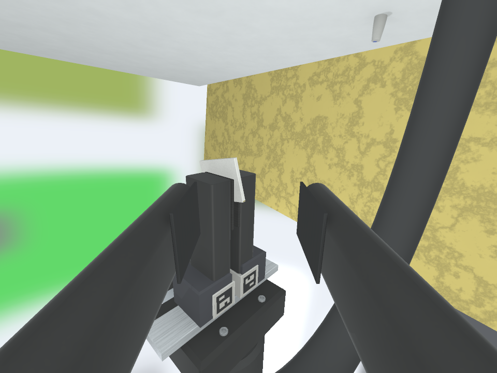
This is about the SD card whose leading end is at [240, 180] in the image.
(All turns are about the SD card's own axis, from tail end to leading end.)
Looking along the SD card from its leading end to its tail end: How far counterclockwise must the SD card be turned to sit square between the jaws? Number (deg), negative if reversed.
-6

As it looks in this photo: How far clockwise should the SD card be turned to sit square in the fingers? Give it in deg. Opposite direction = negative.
6
